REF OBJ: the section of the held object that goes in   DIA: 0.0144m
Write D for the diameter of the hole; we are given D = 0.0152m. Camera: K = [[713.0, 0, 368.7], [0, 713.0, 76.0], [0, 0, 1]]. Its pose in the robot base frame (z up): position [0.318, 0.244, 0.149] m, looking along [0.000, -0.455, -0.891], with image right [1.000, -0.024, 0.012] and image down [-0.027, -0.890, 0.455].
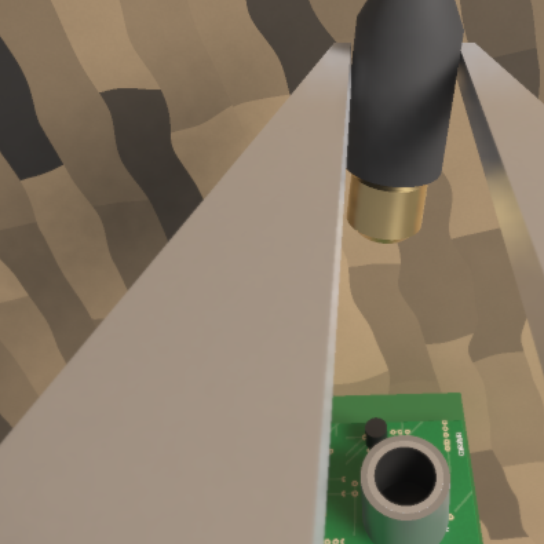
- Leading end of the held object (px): [382, 229]
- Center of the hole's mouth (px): [405, 475]
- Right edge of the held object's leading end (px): [408, 232]
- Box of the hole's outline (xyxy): [374, 447, 436, 506]
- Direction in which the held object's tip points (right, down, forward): [-0.11, 0.94, 0.32]
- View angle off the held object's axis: 59.6°
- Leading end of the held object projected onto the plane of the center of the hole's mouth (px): [387, 482]
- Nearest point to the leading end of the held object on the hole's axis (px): [404, 223]
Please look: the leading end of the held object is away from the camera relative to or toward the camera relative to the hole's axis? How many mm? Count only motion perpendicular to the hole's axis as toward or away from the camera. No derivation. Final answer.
Toward, 1.7 mm
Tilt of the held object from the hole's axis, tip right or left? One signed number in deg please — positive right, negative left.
-7.6
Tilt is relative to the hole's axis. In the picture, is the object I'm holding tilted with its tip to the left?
Yes
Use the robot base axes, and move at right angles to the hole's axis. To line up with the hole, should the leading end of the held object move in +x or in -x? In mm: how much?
+x, 4.4 mm
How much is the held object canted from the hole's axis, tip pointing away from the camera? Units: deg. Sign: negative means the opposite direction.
-8.6
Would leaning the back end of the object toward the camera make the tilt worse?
No
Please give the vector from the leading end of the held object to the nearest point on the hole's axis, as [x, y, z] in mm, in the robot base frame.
[4.4, 0.0, -1.6]
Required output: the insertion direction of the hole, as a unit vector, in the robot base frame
[0.00, -1.00, 0.00]
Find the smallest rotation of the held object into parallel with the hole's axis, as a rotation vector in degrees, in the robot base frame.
[8, 0, 8]
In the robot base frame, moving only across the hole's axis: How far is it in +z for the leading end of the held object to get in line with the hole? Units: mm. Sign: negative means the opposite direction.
-1.6
